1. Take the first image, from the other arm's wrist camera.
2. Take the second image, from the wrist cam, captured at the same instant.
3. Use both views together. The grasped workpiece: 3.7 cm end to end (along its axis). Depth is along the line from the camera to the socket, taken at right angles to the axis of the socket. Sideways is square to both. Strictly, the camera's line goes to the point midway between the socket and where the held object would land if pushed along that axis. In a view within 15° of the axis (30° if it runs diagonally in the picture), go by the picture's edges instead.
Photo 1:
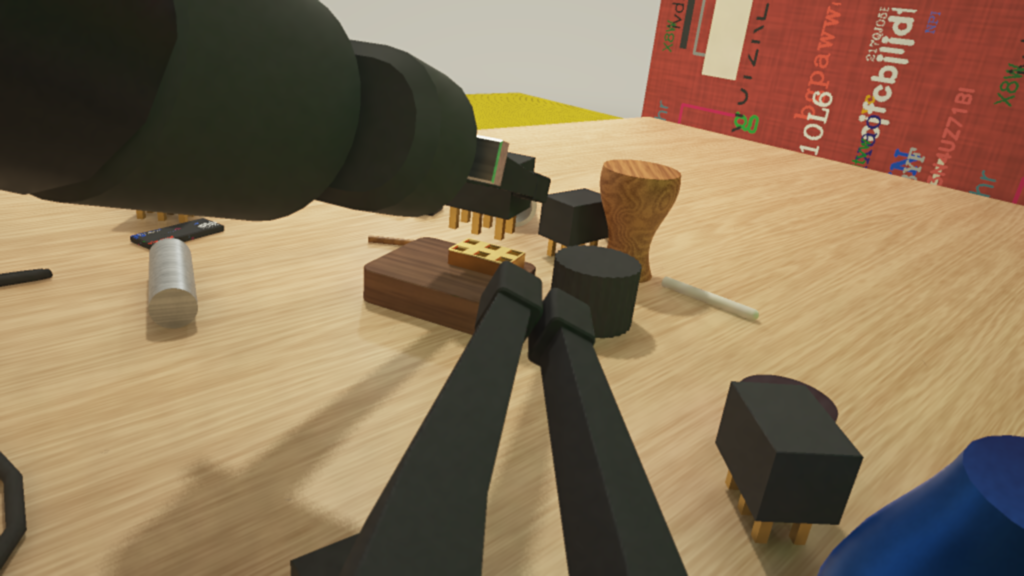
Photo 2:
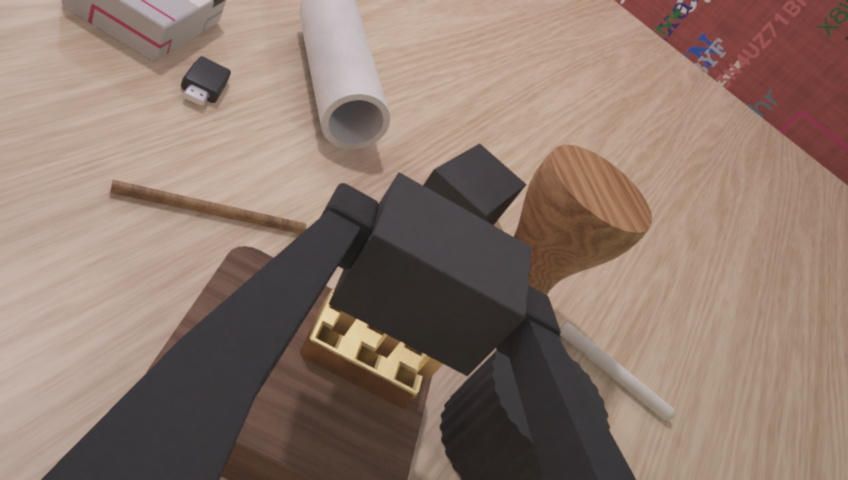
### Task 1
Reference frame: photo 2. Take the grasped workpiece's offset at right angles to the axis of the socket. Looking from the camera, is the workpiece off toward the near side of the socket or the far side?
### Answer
Near side
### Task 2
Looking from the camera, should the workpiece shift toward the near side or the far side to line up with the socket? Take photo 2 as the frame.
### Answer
Far side
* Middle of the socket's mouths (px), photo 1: (487, 250)
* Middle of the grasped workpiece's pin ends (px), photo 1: (481, 230)
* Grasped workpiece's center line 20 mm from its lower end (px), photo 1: (485, 189)
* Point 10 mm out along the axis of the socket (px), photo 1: (489, 231)
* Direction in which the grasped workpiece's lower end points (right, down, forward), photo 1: [-0.10, 0.91, 0.40]
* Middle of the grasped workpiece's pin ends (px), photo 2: (387, 333)
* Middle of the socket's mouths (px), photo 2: (374, 339)
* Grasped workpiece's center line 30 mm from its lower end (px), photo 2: (445, 259)
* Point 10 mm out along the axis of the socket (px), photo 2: (390, 318)
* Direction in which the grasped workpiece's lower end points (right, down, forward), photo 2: [-0.47, 0.64, 0.61]
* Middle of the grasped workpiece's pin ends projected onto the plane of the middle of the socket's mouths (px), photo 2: (366, 359)
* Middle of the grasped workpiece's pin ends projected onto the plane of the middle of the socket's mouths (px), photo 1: (479, 254)
